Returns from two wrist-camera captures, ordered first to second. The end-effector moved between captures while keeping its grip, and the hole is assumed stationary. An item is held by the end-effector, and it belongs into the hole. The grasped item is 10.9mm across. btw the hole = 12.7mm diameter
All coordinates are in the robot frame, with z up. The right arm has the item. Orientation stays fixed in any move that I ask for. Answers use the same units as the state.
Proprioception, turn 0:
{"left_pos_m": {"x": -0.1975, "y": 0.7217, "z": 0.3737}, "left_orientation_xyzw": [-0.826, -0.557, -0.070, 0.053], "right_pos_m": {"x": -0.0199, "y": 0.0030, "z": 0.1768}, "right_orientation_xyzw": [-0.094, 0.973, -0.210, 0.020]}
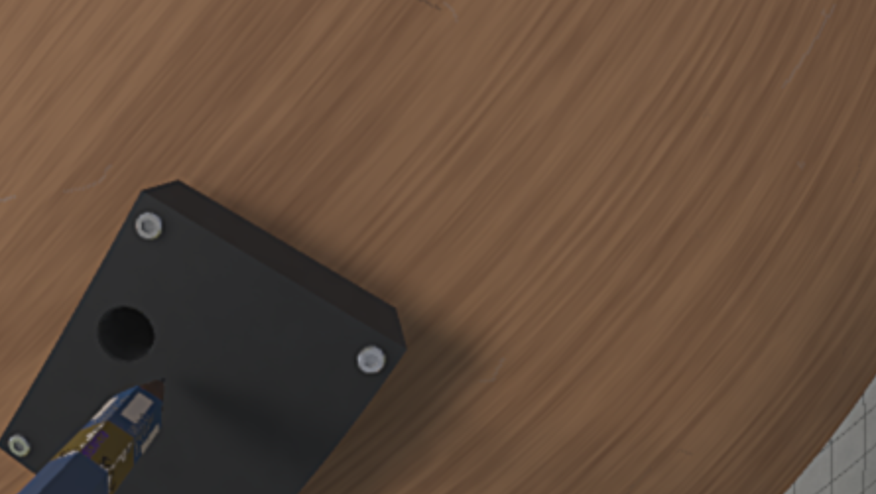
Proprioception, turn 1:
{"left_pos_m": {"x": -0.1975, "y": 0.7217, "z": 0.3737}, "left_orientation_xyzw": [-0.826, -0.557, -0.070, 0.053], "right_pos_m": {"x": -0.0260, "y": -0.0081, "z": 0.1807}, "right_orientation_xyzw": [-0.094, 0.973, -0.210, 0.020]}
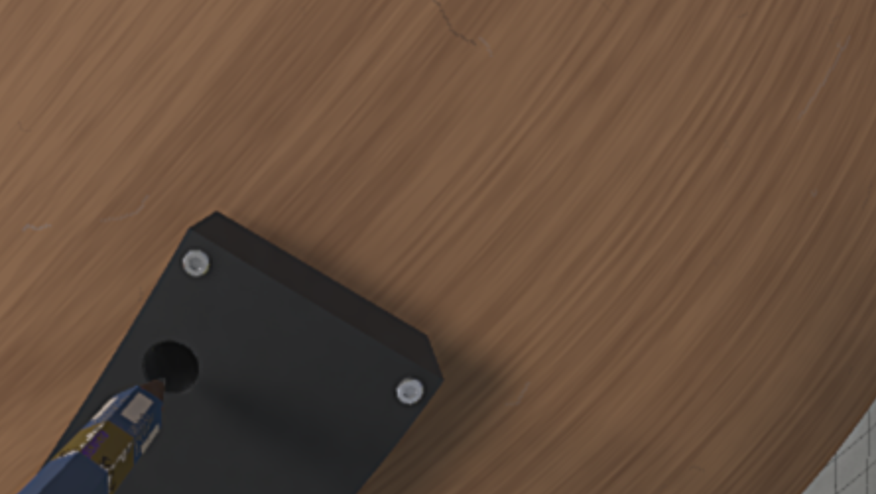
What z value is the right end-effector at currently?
0.1807 m

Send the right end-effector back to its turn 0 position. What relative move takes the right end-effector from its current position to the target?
{"x": 0.0061, "y": 0.0111, "z": -0.0039}
